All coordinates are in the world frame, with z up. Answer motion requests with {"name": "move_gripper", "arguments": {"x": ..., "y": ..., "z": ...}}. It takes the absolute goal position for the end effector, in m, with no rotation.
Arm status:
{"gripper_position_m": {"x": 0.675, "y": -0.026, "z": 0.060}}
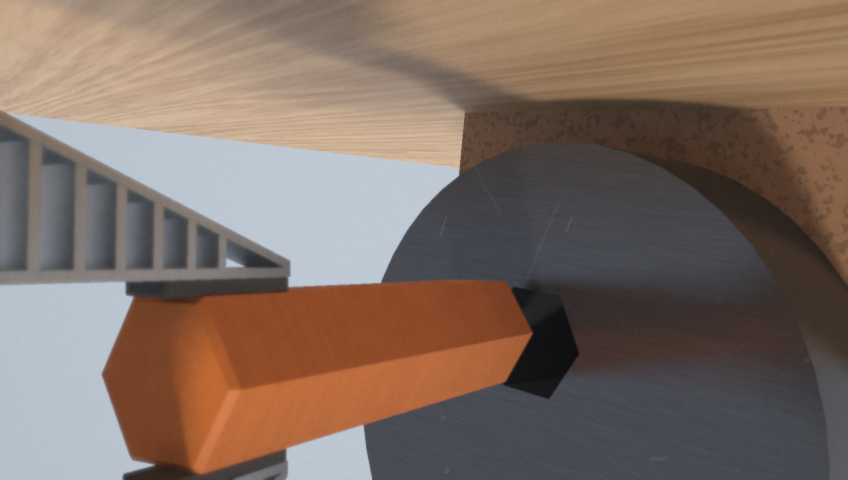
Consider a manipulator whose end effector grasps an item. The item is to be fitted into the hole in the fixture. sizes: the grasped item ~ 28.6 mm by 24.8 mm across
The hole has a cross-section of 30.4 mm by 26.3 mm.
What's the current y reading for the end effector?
-0.026
